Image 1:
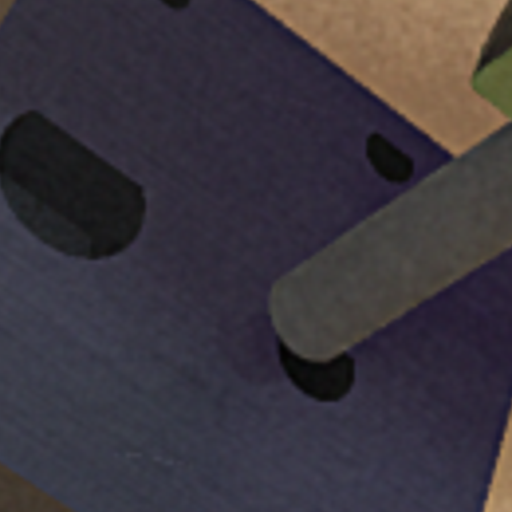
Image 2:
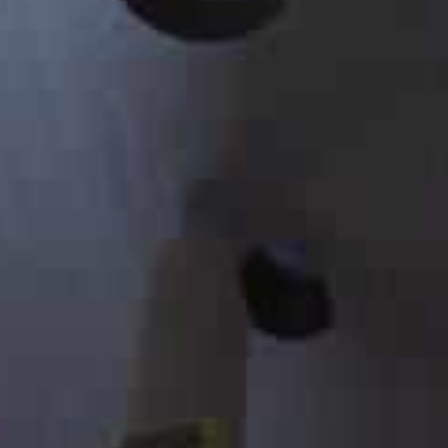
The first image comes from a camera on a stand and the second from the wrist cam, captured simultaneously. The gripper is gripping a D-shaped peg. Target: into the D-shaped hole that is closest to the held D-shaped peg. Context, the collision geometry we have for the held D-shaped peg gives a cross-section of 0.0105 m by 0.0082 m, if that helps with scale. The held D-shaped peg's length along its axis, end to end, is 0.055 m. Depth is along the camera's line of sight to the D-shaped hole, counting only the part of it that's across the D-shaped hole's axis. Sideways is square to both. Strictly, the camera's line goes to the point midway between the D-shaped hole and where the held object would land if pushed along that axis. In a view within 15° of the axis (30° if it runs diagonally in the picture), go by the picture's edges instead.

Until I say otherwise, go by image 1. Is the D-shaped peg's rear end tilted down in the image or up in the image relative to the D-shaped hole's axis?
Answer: Down

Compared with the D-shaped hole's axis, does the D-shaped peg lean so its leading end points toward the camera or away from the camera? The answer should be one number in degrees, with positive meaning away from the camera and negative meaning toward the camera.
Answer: -1.0

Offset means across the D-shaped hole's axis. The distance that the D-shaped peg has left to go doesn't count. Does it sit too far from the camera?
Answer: No.

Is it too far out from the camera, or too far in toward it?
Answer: Too far in toward the camera, 8.8 mm.
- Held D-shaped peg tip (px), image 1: [307, 317]
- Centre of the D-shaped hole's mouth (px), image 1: [316, 358]
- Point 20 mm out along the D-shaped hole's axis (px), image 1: [421, 284]
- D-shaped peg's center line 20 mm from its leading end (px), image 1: [424, 240]
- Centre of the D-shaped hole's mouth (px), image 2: [291, 288]
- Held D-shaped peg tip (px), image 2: [205, 283]
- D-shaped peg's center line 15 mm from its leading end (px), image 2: [197, 374]
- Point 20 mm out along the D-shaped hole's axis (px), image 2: [290, 395]
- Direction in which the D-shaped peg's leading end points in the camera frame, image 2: [-0.01, -0.32, 0.95]
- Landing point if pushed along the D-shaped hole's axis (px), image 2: [212, 229]
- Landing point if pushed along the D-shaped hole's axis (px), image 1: [250, 359]

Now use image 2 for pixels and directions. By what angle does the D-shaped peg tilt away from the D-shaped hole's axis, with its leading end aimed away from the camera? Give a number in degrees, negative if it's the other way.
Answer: -2.1
